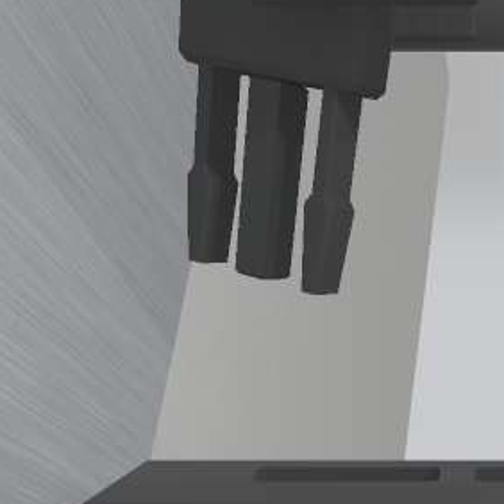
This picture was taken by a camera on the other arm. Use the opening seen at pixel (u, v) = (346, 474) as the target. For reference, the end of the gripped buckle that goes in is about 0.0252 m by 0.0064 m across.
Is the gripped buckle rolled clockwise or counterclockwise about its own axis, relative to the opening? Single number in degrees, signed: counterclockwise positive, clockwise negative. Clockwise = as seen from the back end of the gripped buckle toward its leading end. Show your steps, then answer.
Across its leading end, its midline runs from (201, 259) to (327, 294)
Matched to the opening, that would run from (185, 260) to (338, 291)
So it's rolled about 23° clockwise
So: -23
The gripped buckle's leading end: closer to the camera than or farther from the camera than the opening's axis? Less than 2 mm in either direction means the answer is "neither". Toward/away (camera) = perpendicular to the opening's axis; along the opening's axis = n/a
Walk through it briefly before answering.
Leading end at (262, 276), opening at (346, 474)
Gap along the axis ≈ 26.3 mm
Pushed straight in, it lands at (276, 449)
Its miss has a component of 28.1 px farther from the camera
Scale that way ≈ 1.66 px/mm
Offset = 28.1 / 1.66 = 16.9 mm
So: farther
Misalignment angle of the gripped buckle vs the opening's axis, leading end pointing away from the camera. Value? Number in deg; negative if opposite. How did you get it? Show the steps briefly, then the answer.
If it were straight, the gripped buckle would be seen about 88° from end-on
It's seen about 82° from end-on
Its back end leans 88 - 82 = 6° closer to the camera, so its leading end points farther from the camera
So: +6
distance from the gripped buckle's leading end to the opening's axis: 19.7 mm
